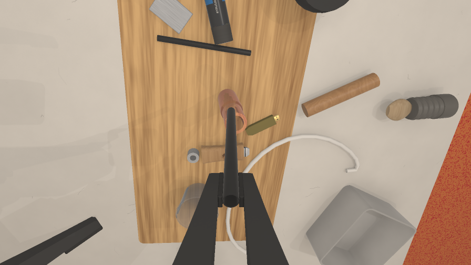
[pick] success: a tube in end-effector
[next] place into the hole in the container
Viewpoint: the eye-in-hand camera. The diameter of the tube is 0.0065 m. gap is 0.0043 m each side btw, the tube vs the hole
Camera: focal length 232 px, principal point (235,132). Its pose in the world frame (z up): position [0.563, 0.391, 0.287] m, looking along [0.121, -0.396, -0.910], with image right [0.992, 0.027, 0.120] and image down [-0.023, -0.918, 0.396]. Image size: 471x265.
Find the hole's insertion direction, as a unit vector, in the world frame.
[0.00, 0.00, -1.00]
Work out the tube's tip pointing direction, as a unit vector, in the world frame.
[0.10, 0.01, -0.99]
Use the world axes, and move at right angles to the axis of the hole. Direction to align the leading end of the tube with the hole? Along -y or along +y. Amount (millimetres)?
-y, 19 mm
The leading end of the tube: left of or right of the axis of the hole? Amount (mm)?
Left, 1 mm
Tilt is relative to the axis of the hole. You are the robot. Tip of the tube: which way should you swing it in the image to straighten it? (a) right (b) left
b
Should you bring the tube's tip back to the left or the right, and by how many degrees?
The left, 6°
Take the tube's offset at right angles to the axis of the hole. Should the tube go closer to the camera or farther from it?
Farther
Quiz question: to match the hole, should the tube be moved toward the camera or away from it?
Away from it
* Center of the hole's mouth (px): (235,123)
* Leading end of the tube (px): (231,111)
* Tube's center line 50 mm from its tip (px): (231,138)
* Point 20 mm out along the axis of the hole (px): (238,132)
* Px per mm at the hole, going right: 1.1
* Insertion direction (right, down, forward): [-0.12, -0.40, 0.91]
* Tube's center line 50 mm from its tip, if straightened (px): (239,137)
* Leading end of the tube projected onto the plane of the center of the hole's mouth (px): (228,103)
